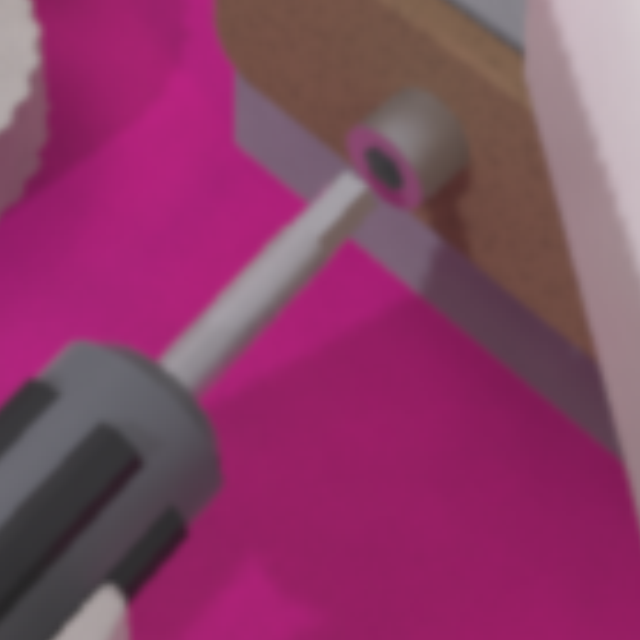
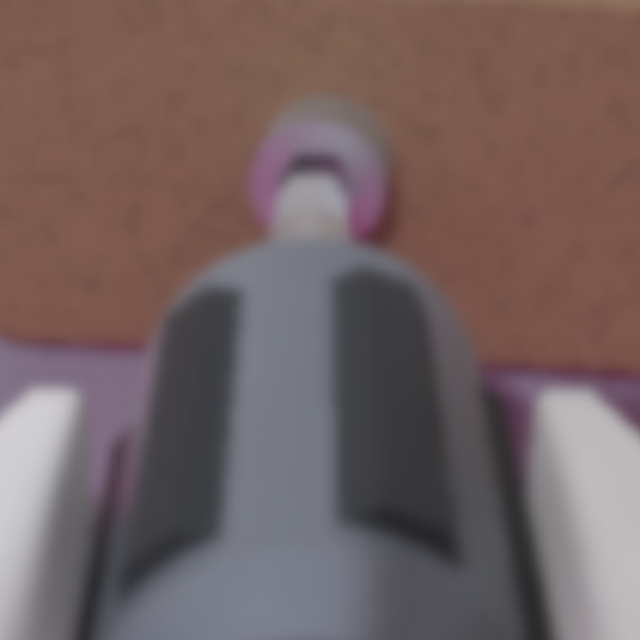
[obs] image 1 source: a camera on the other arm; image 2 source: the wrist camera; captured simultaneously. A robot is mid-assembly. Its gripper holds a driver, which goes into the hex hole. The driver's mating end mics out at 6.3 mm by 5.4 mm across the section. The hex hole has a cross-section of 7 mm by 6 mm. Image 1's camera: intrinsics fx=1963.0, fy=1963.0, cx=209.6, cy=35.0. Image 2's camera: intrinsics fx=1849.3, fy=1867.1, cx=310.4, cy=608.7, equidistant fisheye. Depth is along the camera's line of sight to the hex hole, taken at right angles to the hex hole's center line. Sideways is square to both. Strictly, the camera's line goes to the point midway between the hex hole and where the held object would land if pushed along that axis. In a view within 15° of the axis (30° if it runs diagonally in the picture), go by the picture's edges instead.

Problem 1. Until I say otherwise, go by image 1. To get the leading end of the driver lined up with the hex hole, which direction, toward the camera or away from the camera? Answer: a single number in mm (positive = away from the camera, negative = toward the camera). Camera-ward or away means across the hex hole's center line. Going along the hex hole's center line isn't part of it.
0.0
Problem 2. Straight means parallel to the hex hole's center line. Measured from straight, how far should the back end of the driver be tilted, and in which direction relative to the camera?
2°, away from the camera
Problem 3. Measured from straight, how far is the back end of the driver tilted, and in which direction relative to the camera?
2°, toward the camera
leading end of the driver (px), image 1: (357, 190)
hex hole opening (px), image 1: (383, 168)
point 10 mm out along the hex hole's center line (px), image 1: (324, 217)
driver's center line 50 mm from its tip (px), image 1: (71, 495)
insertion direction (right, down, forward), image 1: [0.72, -0.53, 0.44]
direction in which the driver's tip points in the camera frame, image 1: [0.63, -0.60, 0.49]
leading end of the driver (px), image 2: (310, 202)
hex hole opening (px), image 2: (317, 186)
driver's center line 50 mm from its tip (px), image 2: (310, 478)
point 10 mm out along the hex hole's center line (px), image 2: (302, 224)
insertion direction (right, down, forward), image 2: [0.12, -0.52, 0.85]
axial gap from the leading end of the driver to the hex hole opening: 4.5 mm
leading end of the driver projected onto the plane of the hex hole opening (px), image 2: (317, 186)
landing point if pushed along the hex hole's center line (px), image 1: (383, 168)
